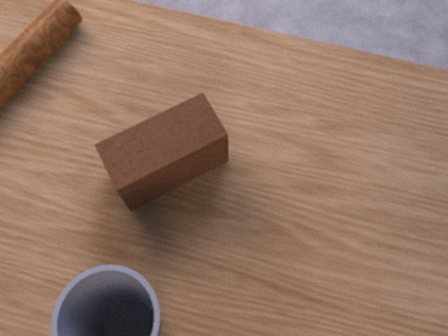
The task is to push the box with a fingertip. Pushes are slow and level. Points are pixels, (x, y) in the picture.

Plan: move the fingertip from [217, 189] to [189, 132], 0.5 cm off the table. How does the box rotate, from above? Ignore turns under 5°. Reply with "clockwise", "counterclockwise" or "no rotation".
counterclockwise
